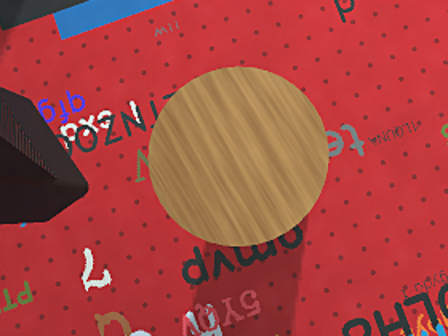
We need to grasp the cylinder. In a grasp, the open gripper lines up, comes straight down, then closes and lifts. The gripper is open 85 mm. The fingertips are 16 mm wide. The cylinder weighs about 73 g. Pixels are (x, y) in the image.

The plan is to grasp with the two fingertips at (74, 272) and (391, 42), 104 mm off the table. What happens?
It's held firmly, and lifts cleanly.
